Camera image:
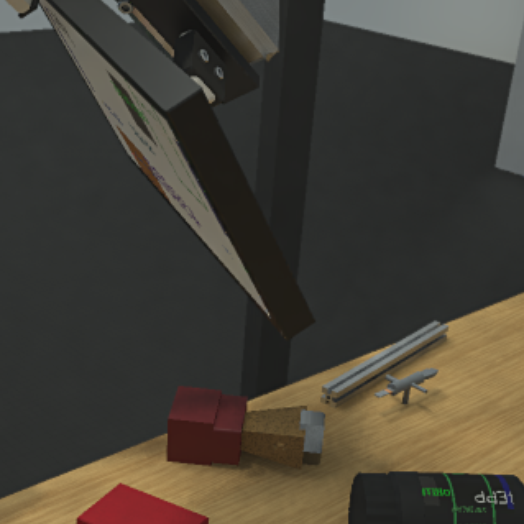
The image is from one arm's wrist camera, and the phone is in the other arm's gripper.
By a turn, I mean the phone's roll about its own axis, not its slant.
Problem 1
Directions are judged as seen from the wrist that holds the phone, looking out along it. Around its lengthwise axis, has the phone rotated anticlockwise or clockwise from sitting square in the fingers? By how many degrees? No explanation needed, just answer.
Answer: 15° anticlockwise
